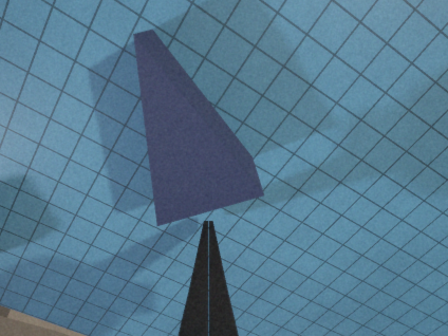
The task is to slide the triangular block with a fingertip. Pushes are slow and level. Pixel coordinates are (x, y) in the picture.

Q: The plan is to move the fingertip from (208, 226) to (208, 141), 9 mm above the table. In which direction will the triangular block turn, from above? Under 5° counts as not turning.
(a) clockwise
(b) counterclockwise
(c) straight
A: b
